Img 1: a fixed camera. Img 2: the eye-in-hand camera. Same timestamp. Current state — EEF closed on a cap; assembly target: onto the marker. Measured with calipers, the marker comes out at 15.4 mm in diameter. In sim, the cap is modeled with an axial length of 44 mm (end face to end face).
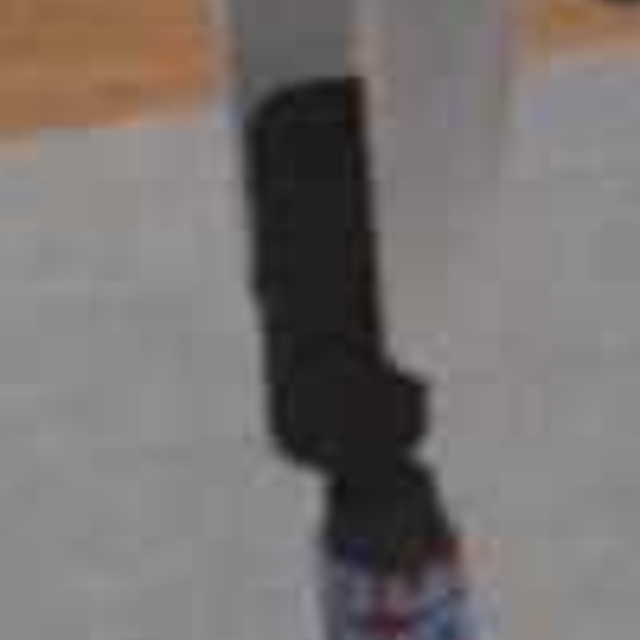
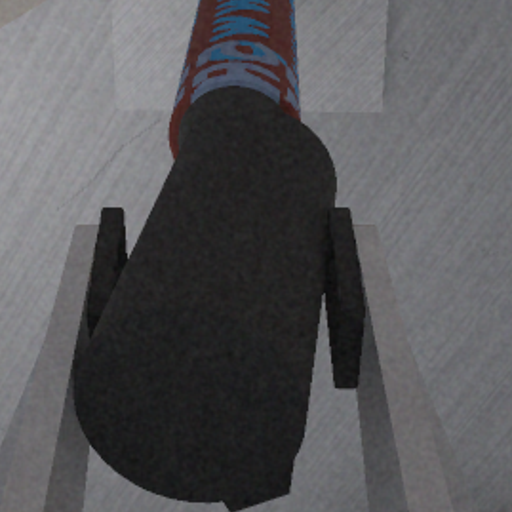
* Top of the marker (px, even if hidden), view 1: (374, 449)
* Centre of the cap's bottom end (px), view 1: (348, 424)
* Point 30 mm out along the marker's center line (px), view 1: (347, 239)
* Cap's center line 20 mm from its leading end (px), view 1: (342, 293)
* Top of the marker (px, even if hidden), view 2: (231, 179)
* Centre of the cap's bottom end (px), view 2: (255, 181)
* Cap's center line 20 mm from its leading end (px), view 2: (230, 264)
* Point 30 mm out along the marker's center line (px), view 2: (219, 311)
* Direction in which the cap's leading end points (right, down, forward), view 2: [0.15, -0.37, 0.92]
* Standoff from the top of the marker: 2.8 mm
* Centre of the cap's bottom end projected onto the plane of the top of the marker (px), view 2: (255, 171)
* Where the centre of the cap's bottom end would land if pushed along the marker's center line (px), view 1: (351, 443)

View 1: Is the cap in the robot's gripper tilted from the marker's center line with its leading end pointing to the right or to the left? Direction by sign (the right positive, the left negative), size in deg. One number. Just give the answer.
-4

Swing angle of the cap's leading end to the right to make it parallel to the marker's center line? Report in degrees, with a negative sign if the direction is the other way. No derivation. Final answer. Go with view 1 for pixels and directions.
+4

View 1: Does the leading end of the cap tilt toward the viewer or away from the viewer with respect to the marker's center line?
Away

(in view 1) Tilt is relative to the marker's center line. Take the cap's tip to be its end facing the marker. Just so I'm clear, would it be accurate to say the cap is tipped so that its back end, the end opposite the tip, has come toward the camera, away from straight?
Yes

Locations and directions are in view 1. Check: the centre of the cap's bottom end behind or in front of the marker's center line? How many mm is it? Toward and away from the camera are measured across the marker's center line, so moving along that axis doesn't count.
1.8 mm behind

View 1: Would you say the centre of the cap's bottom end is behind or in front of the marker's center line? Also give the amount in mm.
1.8 mm behind

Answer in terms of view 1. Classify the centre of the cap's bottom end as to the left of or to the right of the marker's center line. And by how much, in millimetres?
2.7 mm left

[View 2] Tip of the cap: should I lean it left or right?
Left.
